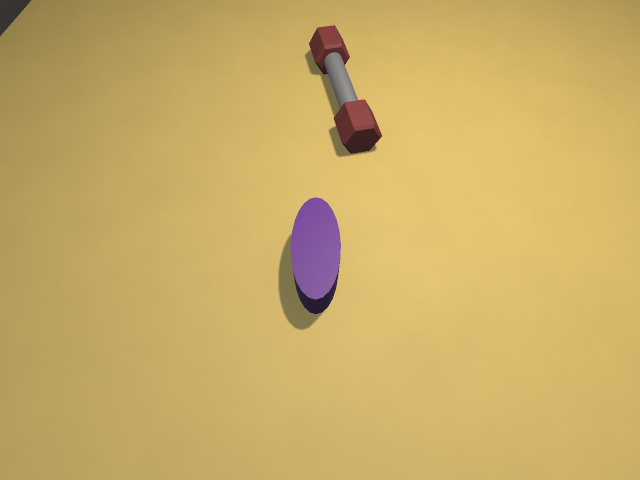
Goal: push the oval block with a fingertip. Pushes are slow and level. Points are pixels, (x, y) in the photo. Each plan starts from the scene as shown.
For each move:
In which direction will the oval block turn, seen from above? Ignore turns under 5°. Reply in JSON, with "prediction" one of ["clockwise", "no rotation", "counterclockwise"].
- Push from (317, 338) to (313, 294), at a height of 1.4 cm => {"prediction": "no rotation"}
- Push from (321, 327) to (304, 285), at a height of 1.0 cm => {"prediction": "clockwise"}
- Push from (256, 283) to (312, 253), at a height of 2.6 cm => {"prediction": "no rotation"}
